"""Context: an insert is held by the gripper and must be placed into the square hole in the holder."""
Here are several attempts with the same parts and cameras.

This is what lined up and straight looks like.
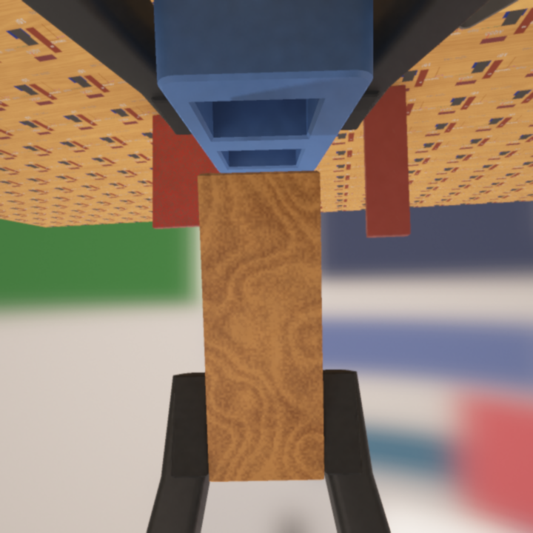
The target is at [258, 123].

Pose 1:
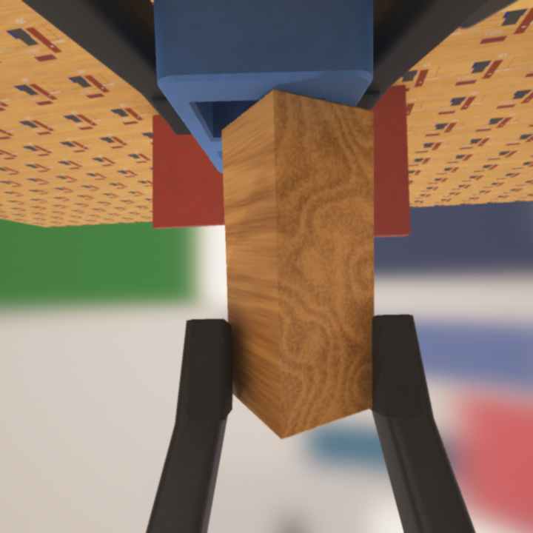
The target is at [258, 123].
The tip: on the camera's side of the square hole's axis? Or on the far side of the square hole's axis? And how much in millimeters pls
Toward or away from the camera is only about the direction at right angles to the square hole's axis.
camera's side, 3 mm
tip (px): [292, 119]

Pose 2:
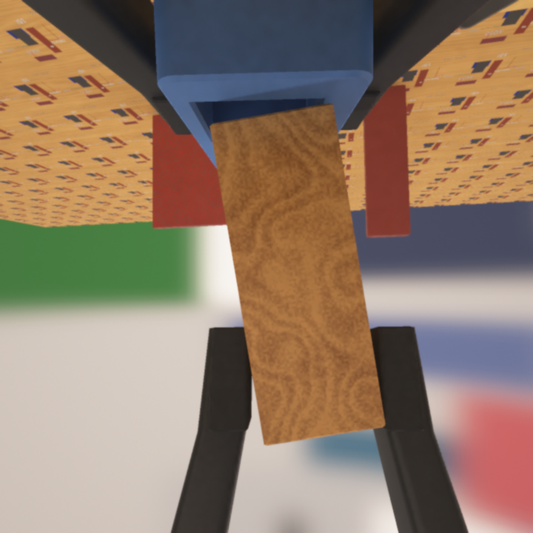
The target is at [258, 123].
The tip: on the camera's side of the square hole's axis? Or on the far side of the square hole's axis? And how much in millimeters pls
camera's side, 1 mm
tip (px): [270, 134]

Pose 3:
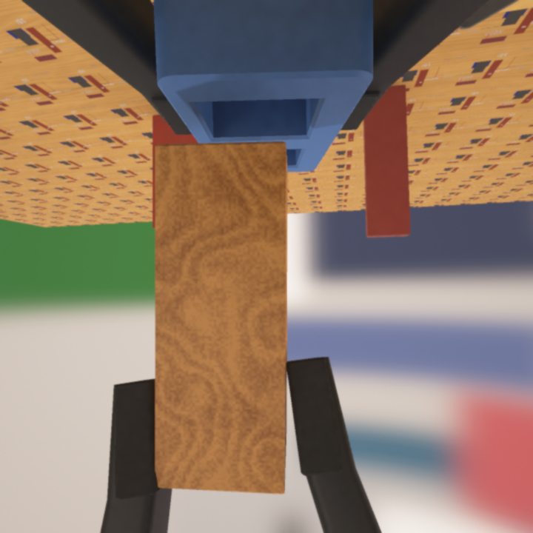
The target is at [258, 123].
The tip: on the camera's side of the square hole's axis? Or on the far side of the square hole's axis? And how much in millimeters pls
camera's side, 5 mm
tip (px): [231, 161]

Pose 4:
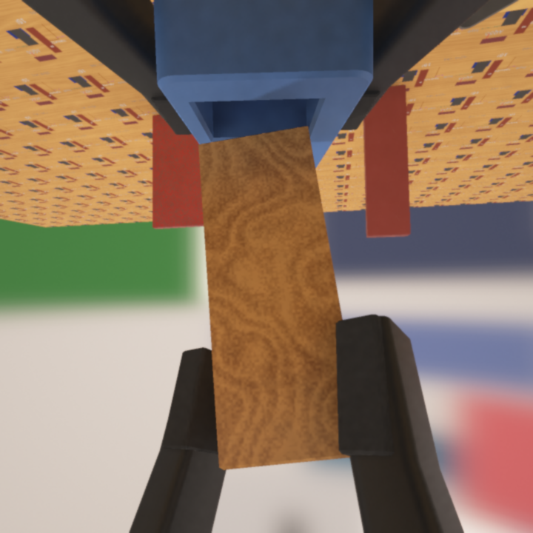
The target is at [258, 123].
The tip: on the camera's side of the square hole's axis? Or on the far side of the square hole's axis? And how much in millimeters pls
far side, 9 mm
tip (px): [259, 164]

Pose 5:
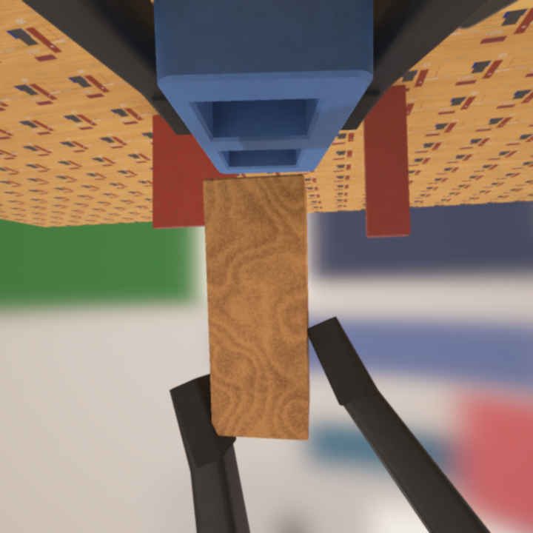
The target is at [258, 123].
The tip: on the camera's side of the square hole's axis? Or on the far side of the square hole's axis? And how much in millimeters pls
far side, 16 mm
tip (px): [260, 184]

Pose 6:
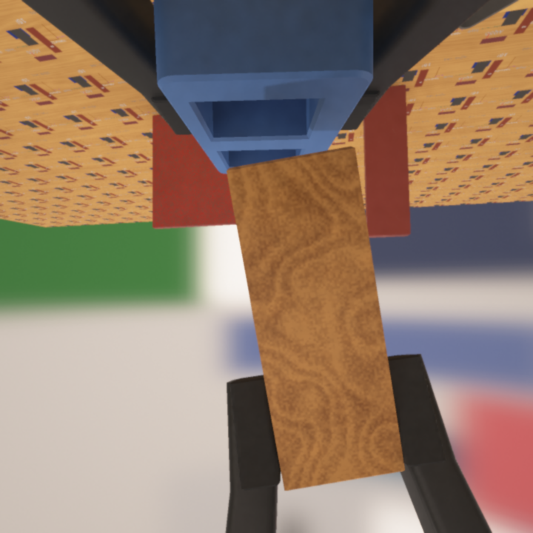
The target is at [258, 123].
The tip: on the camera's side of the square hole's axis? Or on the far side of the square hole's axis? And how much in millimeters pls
camera's side, 5 mm
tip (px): [286, 169]

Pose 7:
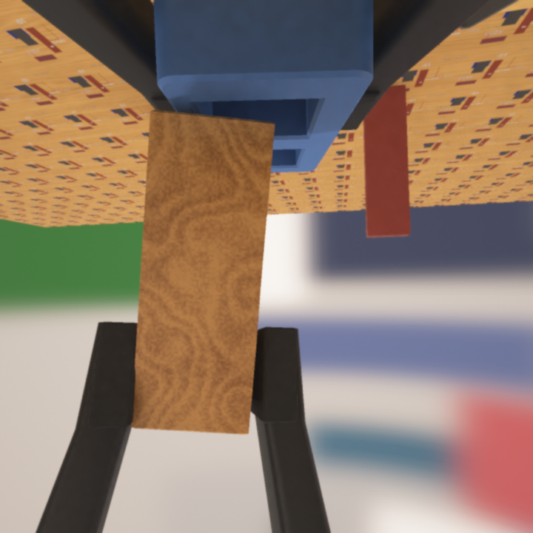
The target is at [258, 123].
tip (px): [219, 134]
